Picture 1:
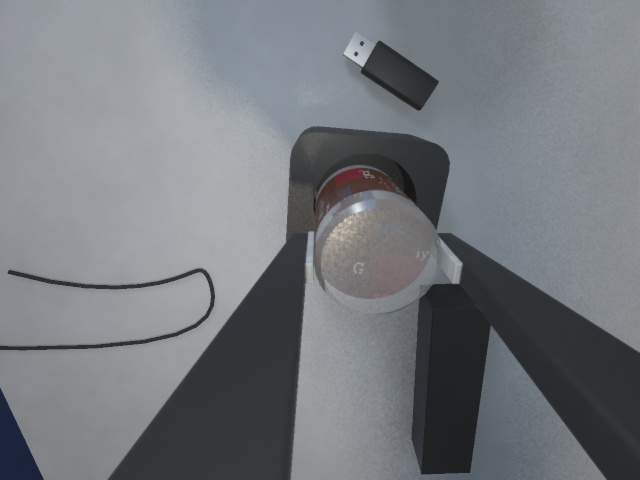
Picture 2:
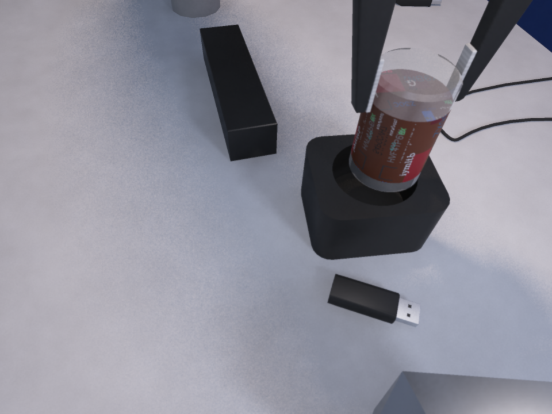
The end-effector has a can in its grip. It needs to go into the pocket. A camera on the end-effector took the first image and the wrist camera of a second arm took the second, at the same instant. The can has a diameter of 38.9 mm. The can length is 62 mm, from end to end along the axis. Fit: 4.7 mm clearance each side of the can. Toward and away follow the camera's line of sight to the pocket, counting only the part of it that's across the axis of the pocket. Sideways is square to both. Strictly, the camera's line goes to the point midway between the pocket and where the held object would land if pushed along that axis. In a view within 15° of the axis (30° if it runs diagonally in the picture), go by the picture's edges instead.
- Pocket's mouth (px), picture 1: (365, 205)
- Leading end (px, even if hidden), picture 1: (357, 206)
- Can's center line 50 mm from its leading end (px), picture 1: (373, 248)
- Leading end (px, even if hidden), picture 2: (382, 167)
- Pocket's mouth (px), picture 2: (374, 172)
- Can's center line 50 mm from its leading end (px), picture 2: (409, 92)
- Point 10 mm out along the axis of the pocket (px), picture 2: (379, 159)
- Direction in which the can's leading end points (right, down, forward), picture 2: [-0.02, 0.60, 0.80]
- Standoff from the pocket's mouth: 3 mm
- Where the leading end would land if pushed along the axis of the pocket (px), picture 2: (381, 171)
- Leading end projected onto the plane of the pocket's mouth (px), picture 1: (356, 204)

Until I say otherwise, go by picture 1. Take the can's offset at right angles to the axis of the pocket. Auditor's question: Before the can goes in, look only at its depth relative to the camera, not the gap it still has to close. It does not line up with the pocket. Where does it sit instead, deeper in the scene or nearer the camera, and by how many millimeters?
Nearer the camera, 2 mm

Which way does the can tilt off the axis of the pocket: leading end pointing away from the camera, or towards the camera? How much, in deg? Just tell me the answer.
0°

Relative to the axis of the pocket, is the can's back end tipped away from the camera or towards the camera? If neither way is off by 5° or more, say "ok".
ok
